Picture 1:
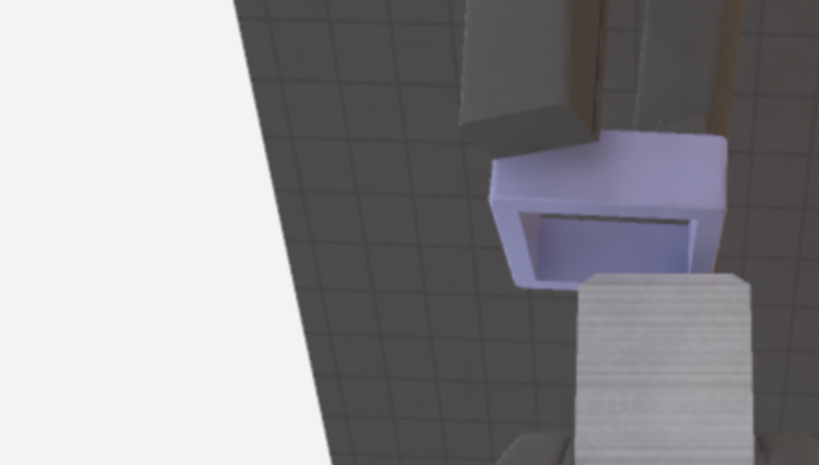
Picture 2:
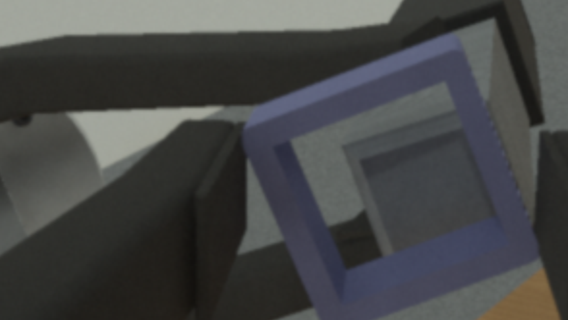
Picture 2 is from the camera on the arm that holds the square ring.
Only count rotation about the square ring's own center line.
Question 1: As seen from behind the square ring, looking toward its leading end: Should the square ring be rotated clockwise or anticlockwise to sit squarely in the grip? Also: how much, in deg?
23° clockwise

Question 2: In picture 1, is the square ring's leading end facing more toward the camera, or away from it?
Toward
